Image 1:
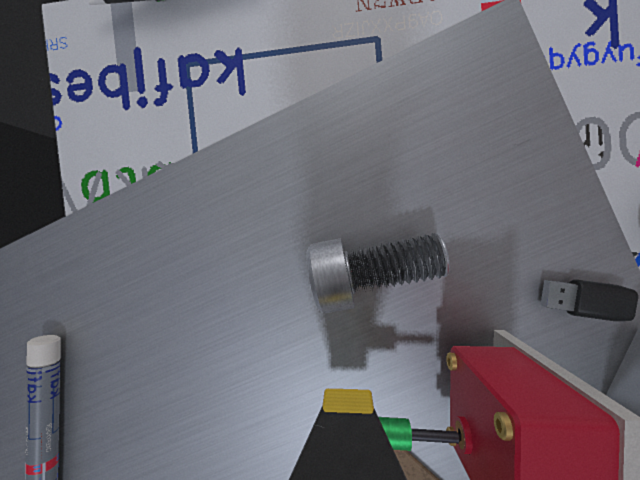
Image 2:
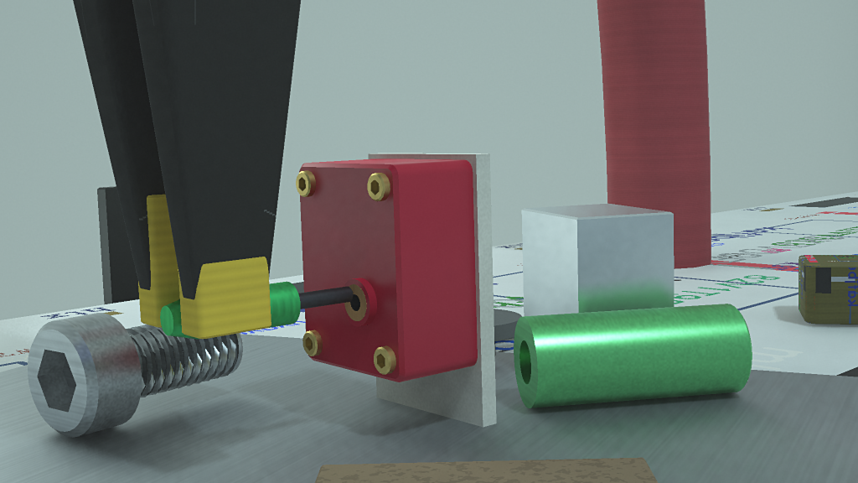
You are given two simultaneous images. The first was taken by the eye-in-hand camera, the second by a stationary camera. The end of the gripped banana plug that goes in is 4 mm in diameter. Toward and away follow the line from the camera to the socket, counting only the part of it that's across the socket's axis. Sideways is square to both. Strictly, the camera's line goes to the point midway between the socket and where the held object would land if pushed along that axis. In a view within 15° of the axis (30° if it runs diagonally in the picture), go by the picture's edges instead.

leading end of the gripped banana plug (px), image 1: [458, 437]
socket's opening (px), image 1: [459, 434]
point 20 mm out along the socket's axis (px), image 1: [405, 432]
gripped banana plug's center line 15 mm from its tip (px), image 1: [417, 434]
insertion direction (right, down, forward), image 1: [1.00, -0.01, -0.08]
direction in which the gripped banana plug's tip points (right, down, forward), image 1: [1.00, 0.02, -0.08]
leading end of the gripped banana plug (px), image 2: [350, 293]
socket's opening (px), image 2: [355, 302]
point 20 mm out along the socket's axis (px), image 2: [288, 313]
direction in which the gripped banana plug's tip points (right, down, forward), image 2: [0.78, -0.09, 0.62]
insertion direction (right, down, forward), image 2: [0.76, -0.09, 0.64]
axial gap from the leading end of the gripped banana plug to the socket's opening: 1.2 mm
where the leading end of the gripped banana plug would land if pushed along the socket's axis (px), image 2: [354, 293]
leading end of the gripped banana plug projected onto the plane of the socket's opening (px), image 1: [462, 437]

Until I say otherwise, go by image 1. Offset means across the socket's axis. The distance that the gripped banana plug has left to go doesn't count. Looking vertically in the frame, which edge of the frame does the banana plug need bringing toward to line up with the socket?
The top edge

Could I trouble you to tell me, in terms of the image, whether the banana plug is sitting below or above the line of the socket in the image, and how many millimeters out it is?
Below, 0.9 mm

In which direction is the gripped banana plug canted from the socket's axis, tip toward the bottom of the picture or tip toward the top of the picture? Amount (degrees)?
down, 1 degree

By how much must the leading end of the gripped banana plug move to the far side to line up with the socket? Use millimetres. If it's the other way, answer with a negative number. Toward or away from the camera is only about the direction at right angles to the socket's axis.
2.2

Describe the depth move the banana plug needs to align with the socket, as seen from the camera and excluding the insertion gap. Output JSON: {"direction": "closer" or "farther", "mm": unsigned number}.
{"direction": "farther", "mm": 2.2}

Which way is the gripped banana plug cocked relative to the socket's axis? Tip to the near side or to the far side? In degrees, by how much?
far side, 1 degree

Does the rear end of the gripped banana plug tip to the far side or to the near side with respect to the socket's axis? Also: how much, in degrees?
near side, 1 degree

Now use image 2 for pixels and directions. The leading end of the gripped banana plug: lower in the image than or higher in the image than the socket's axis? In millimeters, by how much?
higher, 2.4 mm
